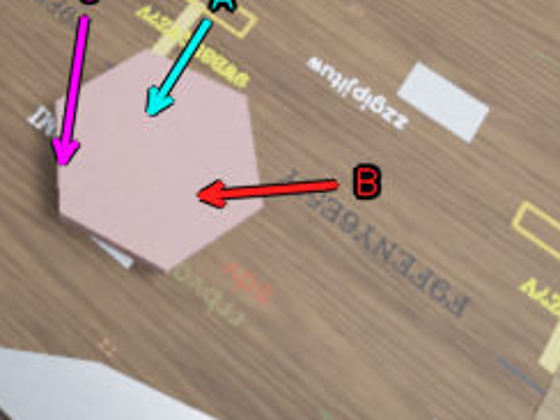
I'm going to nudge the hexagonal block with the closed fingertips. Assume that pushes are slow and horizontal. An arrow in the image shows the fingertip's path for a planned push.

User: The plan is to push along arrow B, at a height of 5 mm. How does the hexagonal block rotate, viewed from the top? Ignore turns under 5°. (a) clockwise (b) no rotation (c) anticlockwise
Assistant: a
